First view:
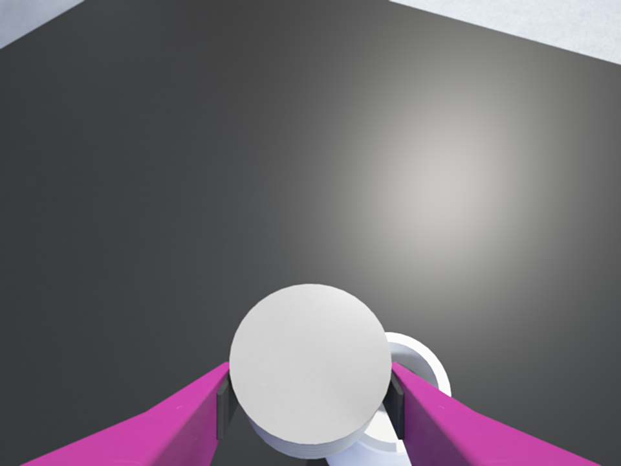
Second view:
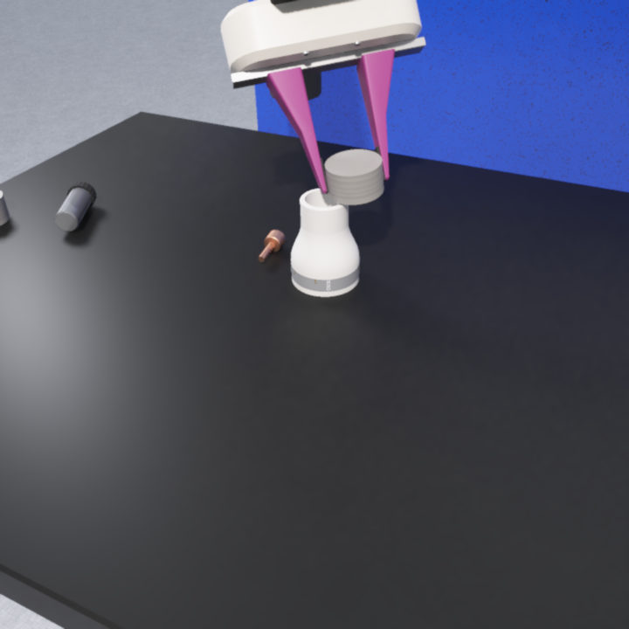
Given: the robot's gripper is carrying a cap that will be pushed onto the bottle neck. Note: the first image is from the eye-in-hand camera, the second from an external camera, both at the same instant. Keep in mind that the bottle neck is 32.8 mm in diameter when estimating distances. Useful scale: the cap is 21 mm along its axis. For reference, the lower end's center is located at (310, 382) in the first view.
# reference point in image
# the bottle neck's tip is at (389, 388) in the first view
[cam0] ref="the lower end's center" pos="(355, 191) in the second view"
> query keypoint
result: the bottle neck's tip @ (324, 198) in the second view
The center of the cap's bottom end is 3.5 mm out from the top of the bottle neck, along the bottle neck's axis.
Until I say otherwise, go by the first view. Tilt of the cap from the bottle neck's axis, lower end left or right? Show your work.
Lower end at (310, 382)
20 mm back along its center line: (310, 357)
If it were straight, that would be at (301, 359)
The difference has a component of 8.6 px right
At about 4.2 px/mm, that's 8.6 / 4.2 = 2.0 mm
Its rear end leans asin(2.0 / 20) = 6° that way, so its lower end points left
Answer: left
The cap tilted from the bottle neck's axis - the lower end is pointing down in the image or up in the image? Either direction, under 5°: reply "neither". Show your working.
Lower end at (310, 382)
20 mm back along its center line: (310, 357)
If it were straight, that would be at (301, 359)
The difference has a component of 2.1 px up in the image
At about 4.2 px/mm, that's 2.1 / 4.2 = 0.5 mm
Its rear end leans asin(0.5 / 20) = 1° that way, so its lower end points down in the image
Answer: neither
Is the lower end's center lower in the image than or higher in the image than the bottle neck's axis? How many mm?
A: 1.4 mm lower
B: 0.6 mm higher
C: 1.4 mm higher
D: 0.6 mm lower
C
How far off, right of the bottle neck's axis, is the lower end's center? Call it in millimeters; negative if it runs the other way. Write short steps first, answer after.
Lower end at (310, 382), bottle neck at (389, 388)
Gap along the axis ≈ 3.5 mm
Pushed straight on, it lands at (311, 385)
Its miss has a component of 77.6 px left
Scale that way ≈ 3.59 px/mm
Offset = 77.6 / 3.59 = 21.6 mm
Answer: -21.6
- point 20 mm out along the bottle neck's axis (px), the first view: (393, 367)
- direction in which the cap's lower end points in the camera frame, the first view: [0.00, 0.58, 0.81]
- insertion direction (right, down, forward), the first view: [0.10, 0.56, 0.82]
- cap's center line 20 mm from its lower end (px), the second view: (353, 164)
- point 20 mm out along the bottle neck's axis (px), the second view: (323, 170)
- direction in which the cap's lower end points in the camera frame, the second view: [0.12, 0.78, 0.62]
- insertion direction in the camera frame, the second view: [0.02, 0.81, 0.59]
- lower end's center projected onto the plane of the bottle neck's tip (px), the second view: (355, 195)
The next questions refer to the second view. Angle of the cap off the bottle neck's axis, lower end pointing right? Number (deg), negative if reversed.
5
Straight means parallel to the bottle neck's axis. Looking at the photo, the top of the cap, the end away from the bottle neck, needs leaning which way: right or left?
right
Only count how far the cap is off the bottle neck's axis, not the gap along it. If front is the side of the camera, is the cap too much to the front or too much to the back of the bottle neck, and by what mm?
Too much to the back, 3.7 mm.
